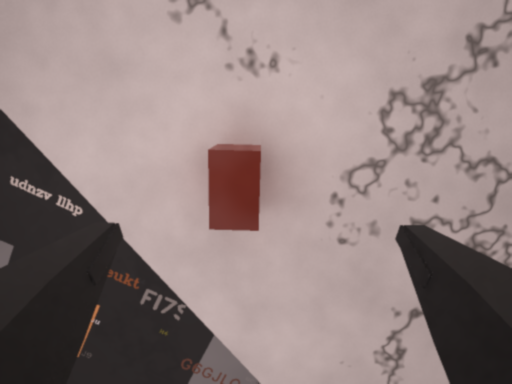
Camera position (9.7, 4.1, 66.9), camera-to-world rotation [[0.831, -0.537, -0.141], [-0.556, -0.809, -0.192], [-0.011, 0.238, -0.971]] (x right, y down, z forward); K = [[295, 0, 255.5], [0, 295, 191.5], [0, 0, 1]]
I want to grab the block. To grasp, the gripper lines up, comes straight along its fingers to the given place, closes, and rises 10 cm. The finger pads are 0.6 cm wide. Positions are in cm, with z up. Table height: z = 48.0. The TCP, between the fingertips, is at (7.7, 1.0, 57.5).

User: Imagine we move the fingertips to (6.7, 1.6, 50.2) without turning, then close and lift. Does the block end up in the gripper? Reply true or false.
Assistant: true

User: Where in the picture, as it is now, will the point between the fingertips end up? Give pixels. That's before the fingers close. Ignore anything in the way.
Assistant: (240, 185)

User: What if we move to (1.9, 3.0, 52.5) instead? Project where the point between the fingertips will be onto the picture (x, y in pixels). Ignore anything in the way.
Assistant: (145, 223)

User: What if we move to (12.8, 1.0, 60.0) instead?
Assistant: (444, 155)
